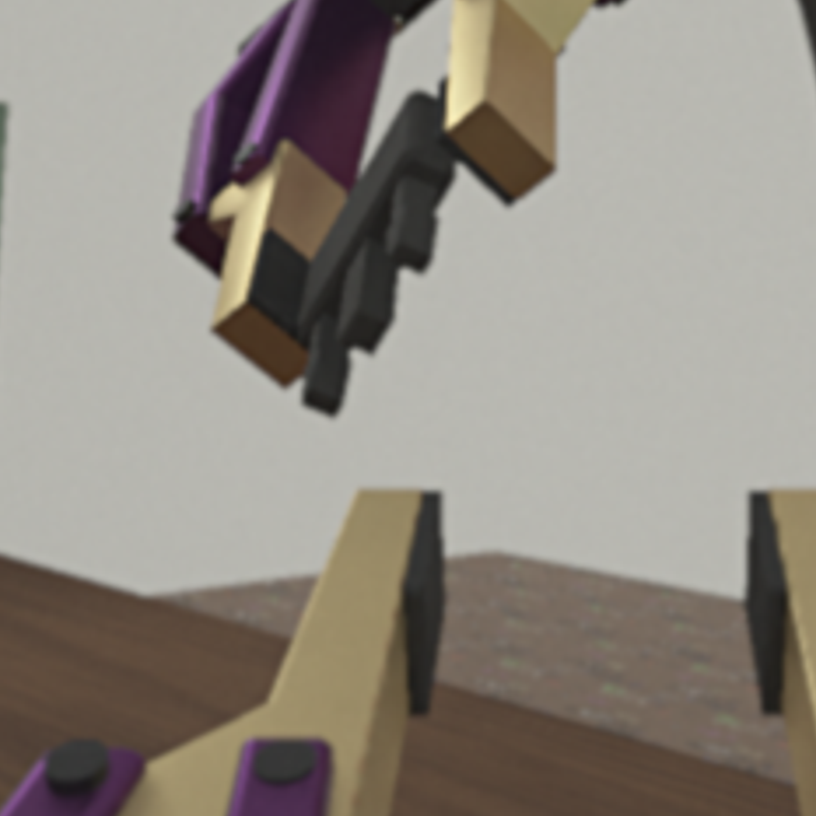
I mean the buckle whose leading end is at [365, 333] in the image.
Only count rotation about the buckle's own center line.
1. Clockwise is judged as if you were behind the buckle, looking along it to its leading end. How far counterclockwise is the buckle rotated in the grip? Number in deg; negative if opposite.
-18
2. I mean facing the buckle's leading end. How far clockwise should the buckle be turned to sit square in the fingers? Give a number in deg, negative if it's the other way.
18
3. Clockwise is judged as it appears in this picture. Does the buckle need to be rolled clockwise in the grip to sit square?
yes
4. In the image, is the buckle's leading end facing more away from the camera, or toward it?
toward
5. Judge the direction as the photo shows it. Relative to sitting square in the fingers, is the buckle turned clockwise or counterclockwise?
counterclockwise
